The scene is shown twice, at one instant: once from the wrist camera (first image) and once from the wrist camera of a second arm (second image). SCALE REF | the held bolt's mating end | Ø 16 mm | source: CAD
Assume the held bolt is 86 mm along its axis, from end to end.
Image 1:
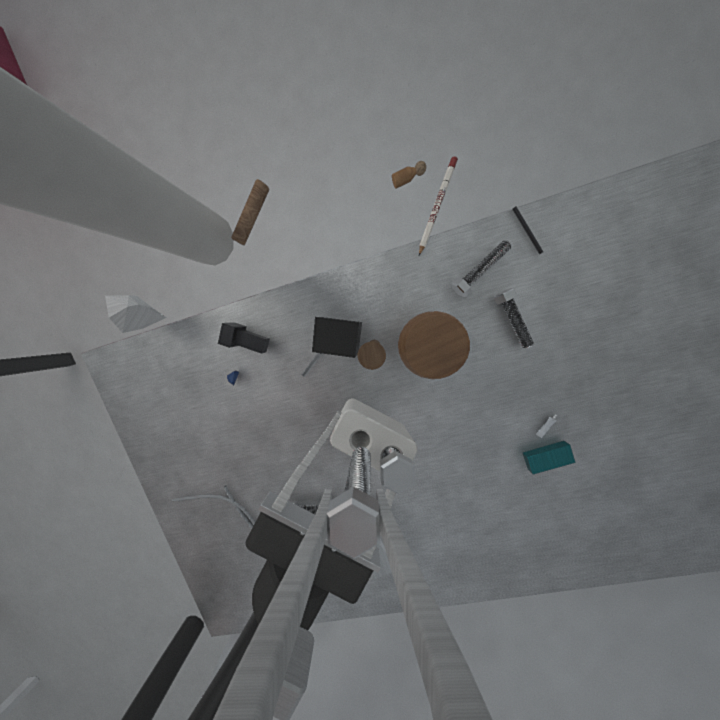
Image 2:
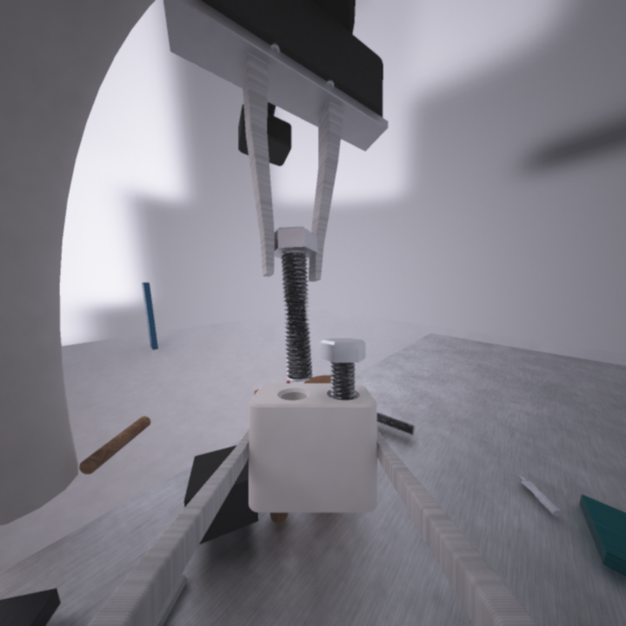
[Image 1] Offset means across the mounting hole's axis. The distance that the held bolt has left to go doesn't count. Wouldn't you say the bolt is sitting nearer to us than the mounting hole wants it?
No
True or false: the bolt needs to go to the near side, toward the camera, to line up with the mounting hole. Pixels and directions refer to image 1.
True
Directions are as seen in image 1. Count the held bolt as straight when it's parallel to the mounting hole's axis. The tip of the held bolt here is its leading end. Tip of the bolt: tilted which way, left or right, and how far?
3° to the right
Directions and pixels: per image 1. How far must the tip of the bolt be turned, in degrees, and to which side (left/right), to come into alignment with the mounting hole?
3 degrees, left
